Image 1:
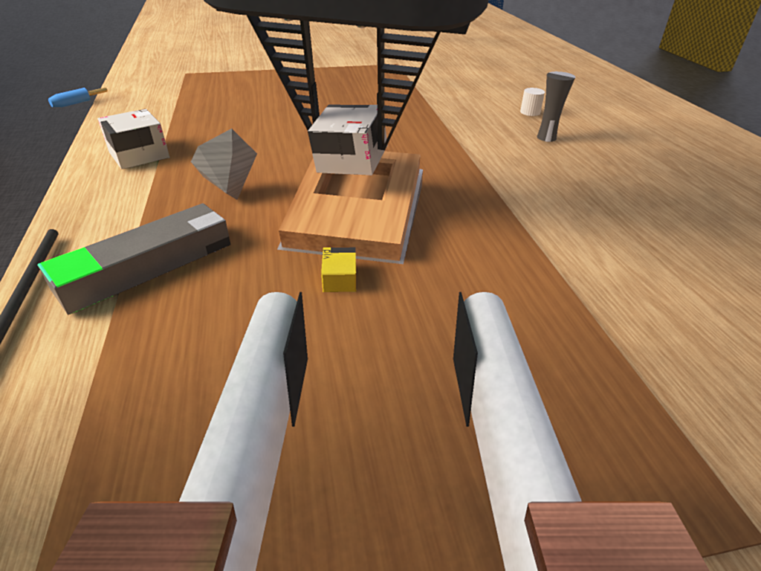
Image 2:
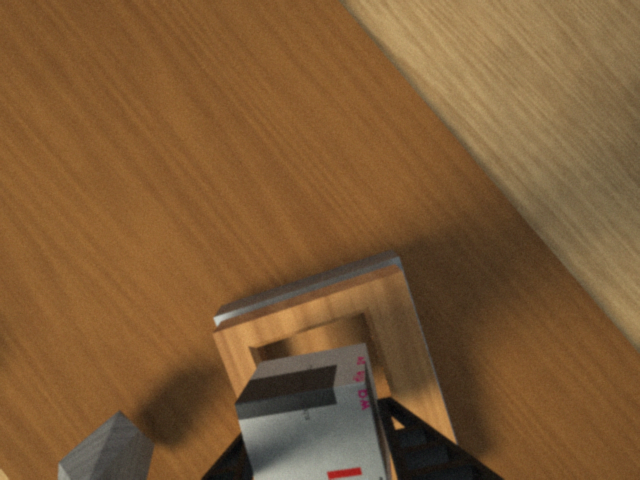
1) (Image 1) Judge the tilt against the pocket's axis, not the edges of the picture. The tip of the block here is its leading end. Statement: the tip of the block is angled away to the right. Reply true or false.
true

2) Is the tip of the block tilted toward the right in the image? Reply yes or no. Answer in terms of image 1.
yes

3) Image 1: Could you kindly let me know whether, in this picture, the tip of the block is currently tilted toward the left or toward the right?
The tip is tilted toward the right.

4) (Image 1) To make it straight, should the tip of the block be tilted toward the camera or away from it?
The tip should be tilted 5° away from the camera.

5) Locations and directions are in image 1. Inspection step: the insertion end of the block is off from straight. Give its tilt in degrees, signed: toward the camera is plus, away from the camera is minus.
5°

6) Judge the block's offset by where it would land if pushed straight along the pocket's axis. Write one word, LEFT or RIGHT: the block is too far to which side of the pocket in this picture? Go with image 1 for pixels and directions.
LEFT

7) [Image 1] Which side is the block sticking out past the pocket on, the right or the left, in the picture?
left

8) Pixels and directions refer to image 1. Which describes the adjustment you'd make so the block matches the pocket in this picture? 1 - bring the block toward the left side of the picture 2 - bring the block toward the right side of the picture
2

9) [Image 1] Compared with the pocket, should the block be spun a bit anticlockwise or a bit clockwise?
anticlockwise

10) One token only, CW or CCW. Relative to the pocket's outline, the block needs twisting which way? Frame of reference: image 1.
CCW
